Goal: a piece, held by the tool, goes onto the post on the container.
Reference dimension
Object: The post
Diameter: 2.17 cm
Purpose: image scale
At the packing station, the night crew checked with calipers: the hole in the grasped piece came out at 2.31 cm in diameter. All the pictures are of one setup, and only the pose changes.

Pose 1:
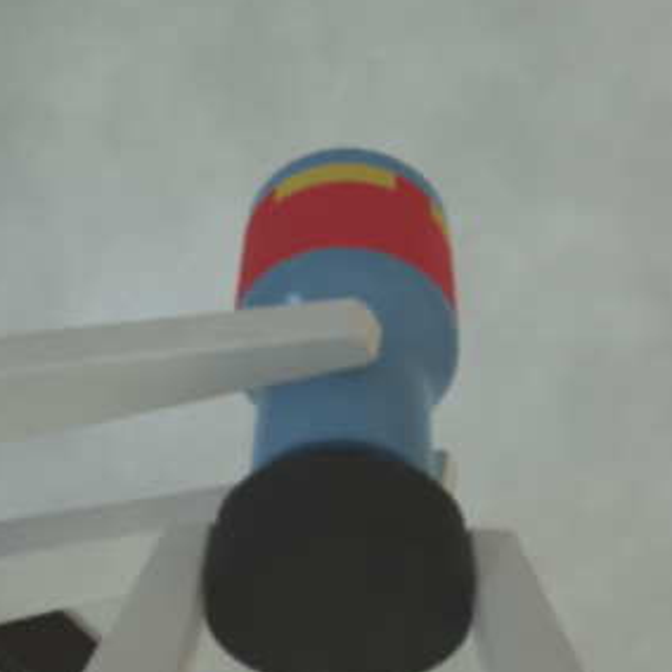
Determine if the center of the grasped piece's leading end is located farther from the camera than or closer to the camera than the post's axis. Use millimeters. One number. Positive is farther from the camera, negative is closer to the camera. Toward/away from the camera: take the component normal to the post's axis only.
0.0
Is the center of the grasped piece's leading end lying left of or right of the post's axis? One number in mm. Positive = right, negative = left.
0.0
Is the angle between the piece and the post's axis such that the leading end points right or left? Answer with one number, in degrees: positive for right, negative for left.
0.0
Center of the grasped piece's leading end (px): [340, 535]
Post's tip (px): [341, 502]
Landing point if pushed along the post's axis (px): [341, 502]

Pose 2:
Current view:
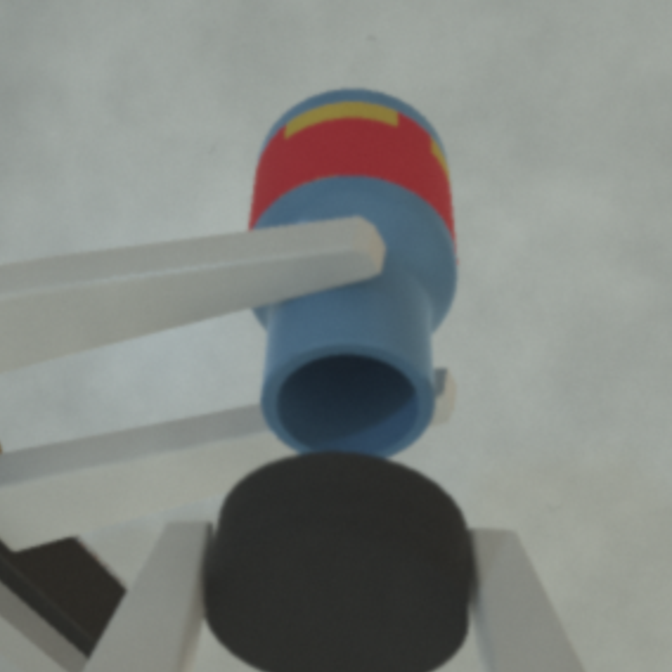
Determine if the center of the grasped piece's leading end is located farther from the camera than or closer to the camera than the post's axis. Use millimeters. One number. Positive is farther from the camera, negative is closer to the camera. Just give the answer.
+0.6
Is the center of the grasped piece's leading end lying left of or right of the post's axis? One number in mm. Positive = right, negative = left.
-0.3
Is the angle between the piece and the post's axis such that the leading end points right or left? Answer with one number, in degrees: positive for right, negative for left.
+3.2
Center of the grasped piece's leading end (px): [342, 535]
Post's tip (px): [347, 407]
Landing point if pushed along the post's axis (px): [345, 411]

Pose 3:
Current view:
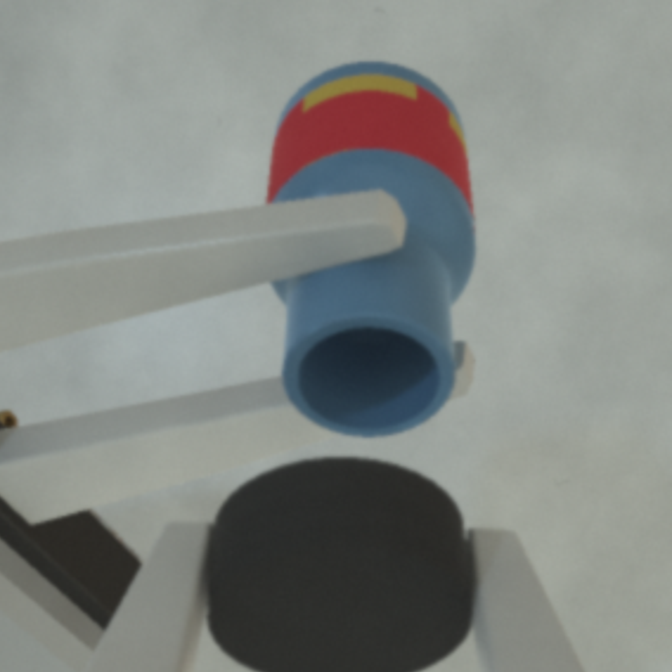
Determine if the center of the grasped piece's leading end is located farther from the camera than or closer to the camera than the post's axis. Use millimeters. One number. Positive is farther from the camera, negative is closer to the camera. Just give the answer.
+1.6
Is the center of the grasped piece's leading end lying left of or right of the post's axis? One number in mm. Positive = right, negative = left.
-3.3
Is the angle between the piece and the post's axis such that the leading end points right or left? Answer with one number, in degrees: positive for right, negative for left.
-2.1
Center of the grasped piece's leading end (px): [338, 535]
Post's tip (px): [368, 380]
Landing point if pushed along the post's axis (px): [342, 389]

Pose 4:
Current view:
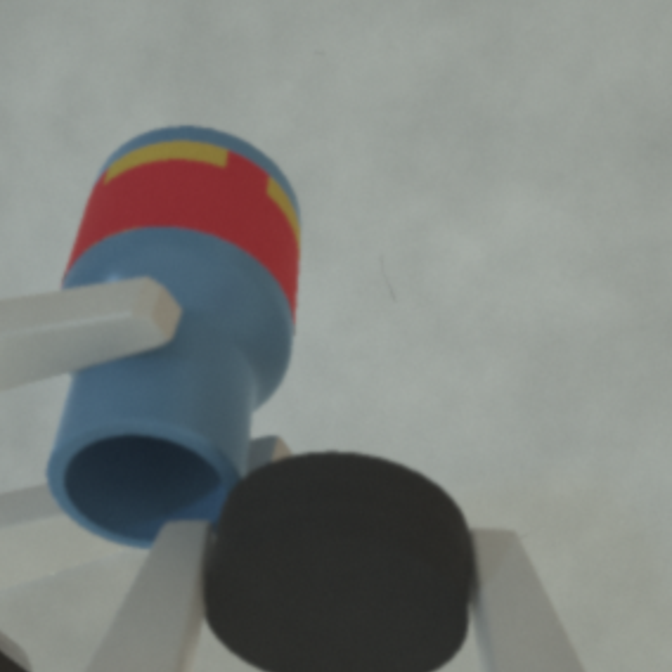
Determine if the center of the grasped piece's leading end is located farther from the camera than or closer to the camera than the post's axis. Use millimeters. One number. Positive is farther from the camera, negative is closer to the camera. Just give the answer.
+2.0
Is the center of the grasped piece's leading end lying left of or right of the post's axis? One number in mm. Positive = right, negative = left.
+22.3
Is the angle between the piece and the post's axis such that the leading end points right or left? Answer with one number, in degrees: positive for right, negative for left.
+4.0
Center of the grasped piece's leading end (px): [343, 535]
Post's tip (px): [145, 491]
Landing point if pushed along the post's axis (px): [344, 522]

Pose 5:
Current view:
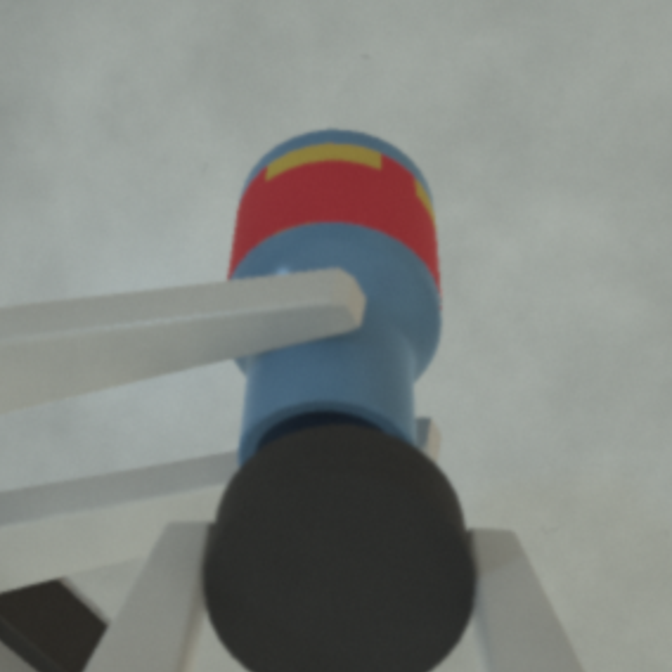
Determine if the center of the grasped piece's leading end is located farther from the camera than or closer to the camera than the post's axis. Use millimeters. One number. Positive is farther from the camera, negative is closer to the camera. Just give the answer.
-1.2
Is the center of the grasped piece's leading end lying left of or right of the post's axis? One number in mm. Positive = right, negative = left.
+1.7
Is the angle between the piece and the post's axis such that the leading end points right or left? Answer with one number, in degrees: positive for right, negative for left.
-0.6
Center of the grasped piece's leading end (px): [339, 536]
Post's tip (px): [327, 463]
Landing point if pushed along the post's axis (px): [341, 456]

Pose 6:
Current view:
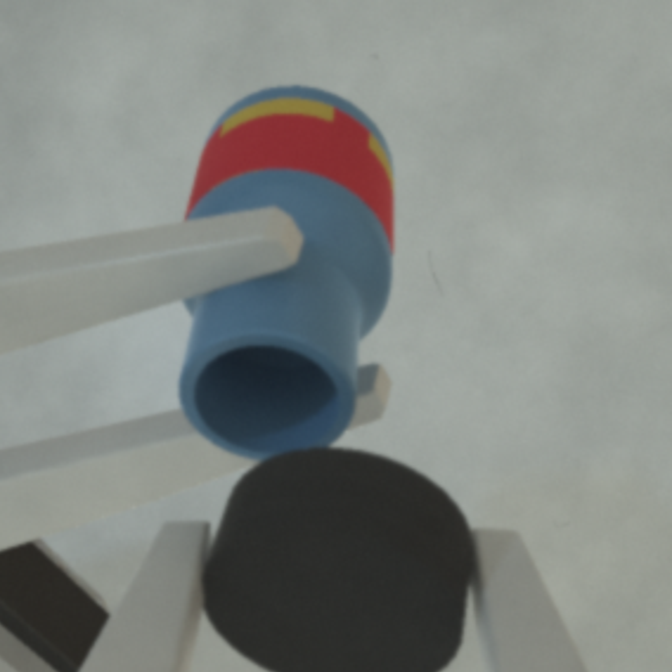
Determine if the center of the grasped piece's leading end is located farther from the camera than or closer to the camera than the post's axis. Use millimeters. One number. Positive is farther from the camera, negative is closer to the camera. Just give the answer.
+2.6
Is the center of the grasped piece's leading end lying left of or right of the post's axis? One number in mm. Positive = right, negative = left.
+10.8
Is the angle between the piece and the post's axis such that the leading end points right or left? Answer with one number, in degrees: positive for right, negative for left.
+7.6
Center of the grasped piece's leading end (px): [348, 535]
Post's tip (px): [266, 401]
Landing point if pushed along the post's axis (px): [353, 425]

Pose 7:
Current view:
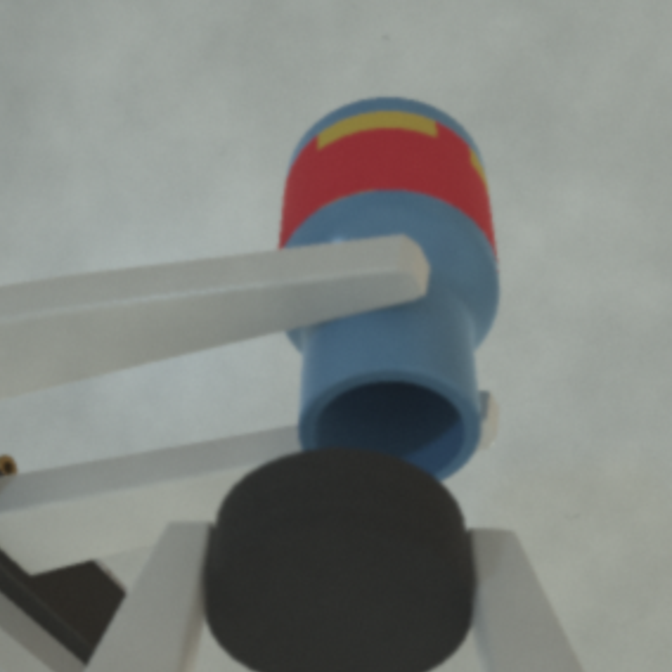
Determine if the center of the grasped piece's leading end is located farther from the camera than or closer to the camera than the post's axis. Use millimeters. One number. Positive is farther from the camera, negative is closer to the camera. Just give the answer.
+2.9
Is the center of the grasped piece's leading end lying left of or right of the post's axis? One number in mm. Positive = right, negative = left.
-5.6
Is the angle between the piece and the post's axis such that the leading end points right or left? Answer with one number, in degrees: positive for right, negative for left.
-0.1
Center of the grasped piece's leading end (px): [340, 535]
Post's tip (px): [389, 435]
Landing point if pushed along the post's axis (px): [342, 452]

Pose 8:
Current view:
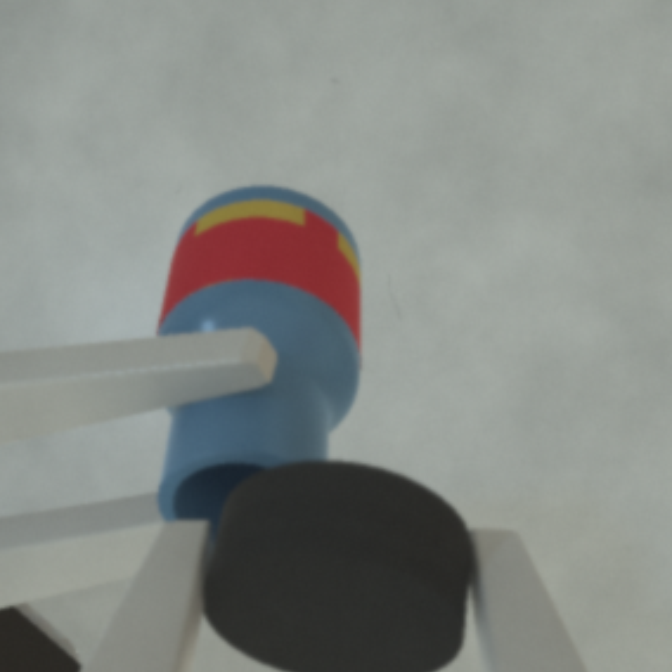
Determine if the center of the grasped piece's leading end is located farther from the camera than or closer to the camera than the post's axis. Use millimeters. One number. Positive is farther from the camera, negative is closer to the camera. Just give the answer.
-12.4
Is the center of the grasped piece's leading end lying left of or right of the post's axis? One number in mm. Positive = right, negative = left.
+12.6
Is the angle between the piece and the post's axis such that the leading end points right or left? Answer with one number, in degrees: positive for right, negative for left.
+6.7
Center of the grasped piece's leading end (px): [346, 535]
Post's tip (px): [241, 509]
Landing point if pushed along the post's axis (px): [347, 449]
